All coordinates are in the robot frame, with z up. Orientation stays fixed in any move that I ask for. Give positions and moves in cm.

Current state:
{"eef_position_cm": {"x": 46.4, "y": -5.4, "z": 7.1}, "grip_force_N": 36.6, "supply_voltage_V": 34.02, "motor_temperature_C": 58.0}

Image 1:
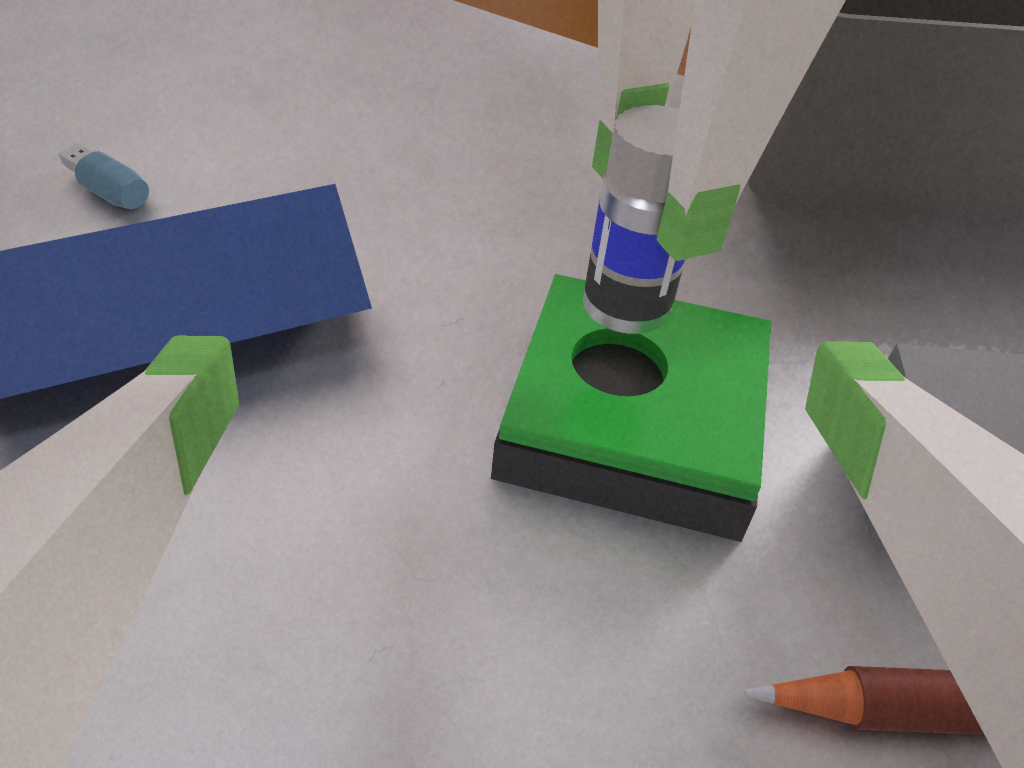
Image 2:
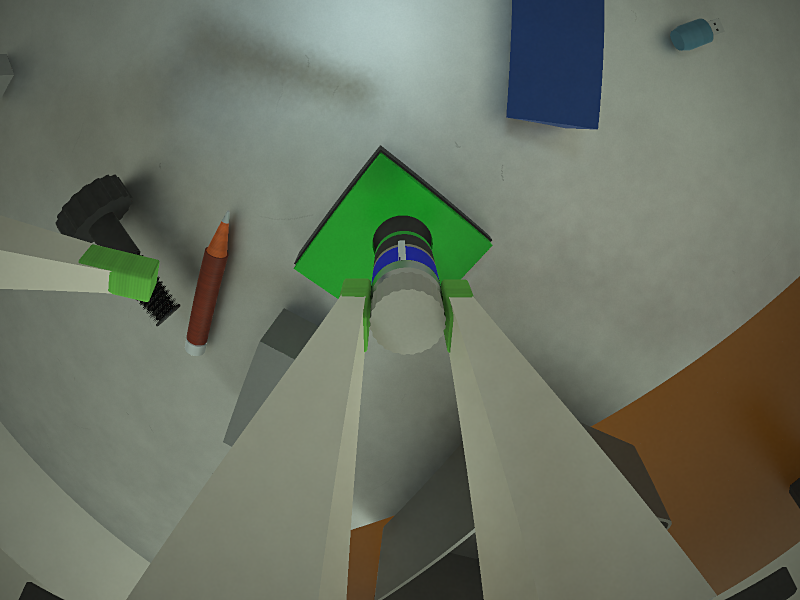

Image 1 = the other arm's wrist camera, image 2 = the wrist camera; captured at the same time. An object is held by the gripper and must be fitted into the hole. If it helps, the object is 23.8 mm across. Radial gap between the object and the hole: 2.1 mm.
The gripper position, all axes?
{"x": 46.4, "y": -5.4, "z": 7.1}
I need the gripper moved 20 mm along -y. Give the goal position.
{"x": 46.4, "y": -7.4, "z": 7.1}
